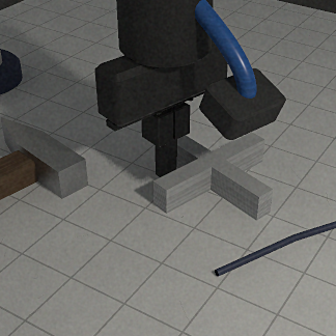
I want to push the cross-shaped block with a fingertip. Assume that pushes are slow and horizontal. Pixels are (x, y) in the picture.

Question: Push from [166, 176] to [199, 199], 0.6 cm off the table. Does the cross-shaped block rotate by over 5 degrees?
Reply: Yes.
